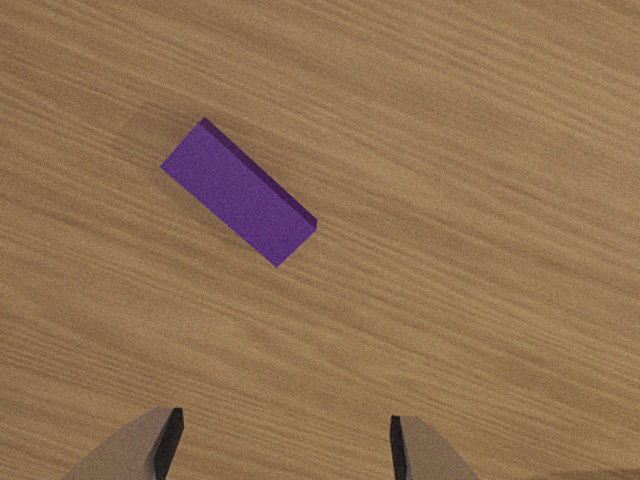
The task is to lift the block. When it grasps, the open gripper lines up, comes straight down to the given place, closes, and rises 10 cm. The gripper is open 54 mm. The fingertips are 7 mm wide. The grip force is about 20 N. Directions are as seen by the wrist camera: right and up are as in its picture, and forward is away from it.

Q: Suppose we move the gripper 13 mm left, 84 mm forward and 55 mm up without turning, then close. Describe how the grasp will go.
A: It's held firmly, and lifts cleanly.

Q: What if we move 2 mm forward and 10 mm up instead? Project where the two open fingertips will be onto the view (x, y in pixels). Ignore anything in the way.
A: (185, 378) and (388, 385)

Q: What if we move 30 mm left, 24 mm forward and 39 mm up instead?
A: (106, 262) and (282, 268)
